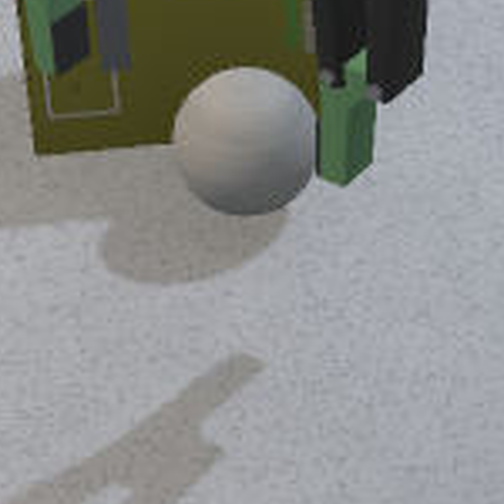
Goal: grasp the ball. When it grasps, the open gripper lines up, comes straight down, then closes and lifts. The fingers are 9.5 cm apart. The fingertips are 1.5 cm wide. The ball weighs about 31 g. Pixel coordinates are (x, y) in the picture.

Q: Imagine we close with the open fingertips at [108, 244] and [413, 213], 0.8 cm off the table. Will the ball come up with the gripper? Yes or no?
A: No
